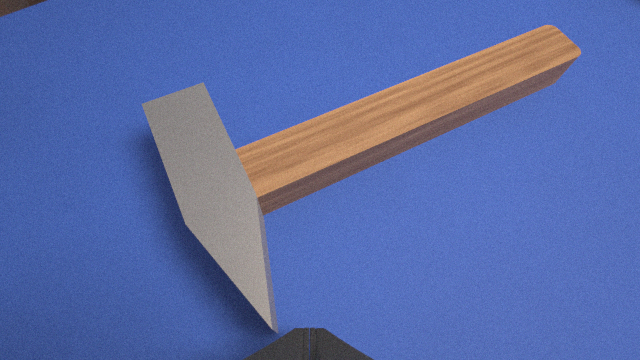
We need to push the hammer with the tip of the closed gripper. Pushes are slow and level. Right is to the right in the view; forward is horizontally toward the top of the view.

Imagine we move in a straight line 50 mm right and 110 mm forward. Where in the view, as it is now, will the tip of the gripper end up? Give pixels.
[420, 79]

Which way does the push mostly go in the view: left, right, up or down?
up

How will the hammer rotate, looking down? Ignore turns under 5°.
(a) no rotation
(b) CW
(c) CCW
c

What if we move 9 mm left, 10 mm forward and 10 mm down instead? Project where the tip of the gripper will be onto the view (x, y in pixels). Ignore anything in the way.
[286, 307]

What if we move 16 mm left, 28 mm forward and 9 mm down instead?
[267, 257]

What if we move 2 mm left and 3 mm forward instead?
[305, 326]
